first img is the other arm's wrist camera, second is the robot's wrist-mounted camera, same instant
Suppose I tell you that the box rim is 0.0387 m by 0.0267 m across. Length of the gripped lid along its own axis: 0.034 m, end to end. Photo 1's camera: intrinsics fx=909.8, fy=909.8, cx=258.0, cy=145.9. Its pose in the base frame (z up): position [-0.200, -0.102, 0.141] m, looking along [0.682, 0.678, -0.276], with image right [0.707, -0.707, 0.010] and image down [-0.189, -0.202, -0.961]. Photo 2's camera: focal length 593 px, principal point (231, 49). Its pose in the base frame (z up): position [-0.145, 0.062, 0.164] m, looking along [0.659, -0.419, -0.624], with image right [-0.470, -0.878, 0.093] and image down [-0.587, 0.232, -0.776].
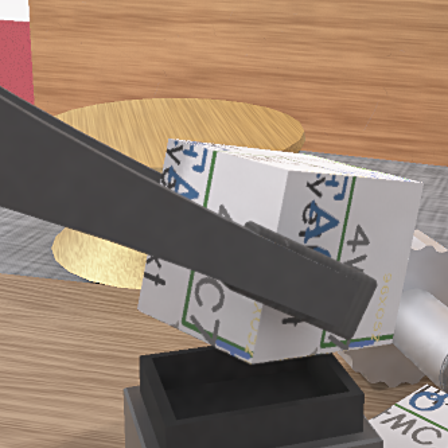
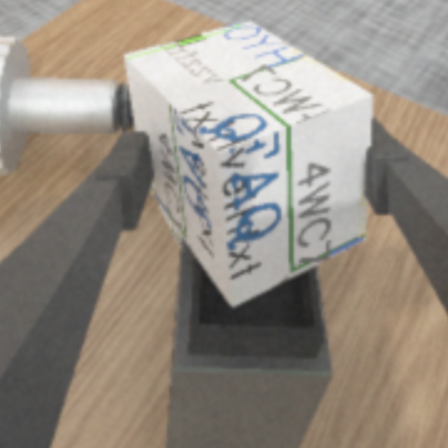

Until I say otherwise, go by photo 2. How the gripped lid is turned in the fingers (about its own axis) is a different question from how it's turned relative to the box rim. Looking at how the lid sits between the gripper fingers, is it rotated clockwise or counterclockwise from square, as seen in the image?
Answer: Counterclockwise
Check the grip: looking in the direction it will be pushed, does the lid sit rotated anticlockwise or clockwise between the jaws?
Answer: It sits rotated anticlockwise between the jaws.
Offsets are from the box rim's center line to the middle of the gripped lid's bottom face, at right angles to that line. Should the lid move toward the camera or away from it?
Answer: toward
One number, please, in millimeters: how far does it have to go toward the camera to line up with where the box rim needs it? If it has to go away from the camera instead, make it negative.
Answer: +4 mm
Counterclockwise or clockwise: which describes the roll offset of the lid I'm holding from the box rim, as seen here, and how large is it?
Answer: Counterclockwise, 29°.
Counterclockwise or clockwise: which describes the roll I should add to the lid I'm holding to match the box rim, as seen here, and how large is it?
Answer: Clockwise, 29°.
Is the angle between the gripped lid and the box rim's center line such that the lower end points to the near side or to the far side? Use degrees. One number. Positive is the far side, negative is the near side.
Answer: -12
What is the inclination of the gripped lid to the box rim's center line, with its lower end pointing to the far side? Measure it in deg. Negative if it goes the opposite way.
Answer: -12
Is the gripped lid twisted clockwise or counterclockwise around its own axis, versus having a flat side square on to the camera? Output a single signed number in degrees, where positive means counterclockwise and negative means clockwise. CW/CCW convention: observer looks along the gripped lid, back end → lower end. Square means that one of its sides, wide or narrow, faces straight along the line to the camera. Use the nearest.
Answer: 28
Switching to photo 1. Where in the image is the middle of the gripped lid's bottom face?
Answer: (268, 328)
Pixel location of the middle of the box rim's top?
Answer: (247, 374)
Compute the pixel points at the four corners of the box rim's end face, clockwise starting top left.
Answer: (138, 355), (314, 330), (364, 394), (165, 427)
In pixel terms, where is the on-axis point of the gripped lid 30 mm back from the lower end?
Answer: (296, 181)
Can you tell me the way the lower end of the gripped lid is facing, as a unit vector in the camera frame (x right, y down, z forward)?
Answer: [-0.19, 0.98, 0.06]
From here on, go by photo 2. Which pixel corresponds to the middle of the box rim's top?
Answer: (253, 250)
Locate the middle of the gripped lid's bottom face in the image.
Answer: (245, 209)
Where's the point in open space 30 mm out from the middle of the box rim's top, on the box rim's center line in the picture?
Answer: (272, 162)
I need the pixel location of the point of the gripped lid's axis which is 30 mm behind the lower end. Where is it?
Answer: (238, 91)
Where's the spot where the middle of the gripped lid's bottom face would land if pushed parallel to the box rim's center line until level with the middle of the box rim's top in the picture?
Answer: (242, 230)
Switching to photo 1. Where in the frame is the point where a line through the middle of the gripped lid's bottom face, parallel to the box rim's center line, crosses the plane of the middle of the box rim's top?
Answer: (267, 364)
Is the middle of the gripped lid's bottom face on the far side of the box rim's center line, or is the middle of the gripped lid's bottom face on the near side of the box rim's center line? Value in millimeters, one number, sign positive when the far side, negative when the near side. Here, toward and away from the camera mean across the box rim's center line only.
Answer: 4
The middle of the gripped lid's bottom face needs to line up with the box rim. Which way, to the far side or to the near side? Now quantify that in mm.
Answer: near side, 4 mm
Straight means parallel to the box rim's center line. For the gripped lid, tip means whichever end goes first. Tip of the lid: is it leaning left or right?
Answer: Left.
